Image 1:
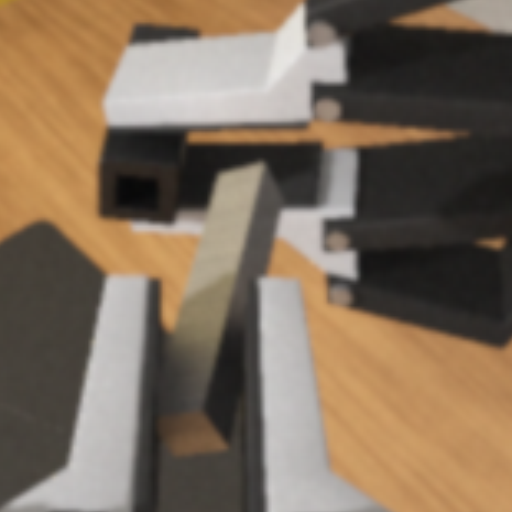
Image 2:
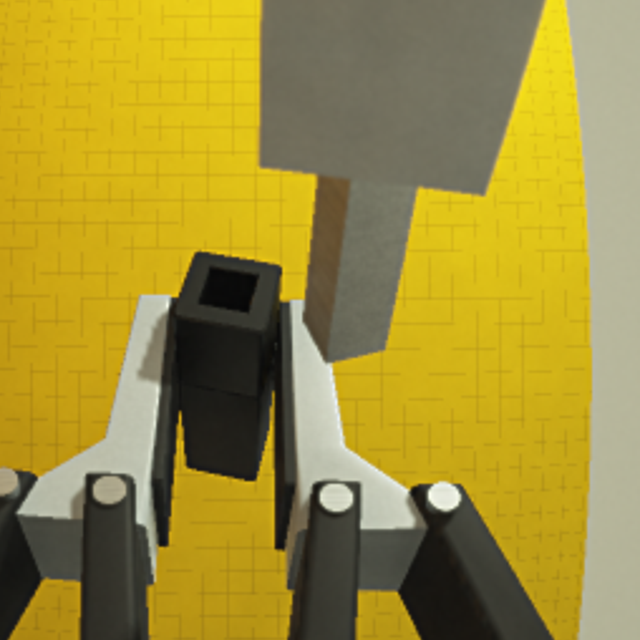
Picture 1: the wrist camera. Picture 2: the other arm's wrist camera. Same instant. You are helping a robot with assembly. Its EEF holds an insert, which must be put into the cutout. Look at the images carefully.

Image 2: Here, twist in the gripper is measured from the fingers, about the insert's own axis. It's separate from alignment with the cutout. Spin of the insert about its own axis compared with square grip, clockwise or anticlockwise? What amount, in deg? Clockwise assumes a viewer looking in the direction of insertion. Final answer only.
27 deg anticlockwise
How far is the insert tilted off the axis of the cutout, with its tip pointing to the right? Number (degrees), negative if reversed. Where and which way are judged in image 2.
0
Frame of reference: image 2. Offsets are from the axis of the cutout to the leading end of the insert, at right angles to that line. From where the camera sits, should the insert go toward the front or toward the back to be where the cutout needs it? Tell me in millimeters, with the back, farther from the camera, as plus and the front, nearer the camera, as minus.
+22.7 mm
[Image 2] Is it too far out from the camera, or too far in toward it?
Too far in toward the camera, 22.7 mm.
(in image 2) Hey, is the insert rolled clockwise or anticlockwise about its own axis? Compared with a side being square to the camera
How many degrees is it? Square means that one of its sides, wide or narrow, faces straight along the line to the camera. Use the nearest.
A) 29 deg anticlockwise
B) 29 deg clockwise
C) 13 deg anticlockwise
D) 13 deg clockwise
A
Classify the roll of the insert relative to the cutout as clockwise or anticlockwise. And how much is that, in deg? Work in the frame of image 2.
30 deg anticlockwise
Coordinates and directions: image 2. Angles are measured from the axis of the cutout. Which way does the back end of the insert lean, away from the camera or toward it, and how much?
Away from the camera, 7 degrees.
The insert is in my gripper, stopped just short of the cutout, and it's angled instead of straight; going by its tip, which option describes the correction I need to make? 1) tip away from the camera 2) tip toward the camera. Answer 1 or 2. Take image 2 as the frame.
1
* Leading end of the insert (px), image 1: (251, 187)
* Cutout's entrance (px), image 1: (137, 193)
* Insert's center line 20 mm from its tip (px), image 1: (229, 272)
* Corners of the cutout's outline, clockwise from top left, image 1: (116, 174), (160, 179), (158, 212), (115, 208)
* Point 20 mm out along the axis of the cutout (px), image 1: (123, 267)
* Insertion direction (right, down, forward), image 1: [0.08, -0.66, 0.75]
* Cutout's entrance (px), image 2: (228, 288)
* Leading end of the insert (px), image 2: (343, 335)
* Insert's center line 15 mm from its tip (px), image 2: (357, 239)
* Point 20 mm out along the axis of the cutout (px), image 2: (228, 195)
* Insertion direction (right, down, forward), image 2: [0.00, 0.70, 0.71]
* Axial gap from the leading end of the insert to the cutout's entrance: 18.5 mm
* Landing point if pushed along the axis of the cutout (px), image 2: (328, 415)
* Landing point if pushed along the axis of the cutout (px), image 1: (255, 120)
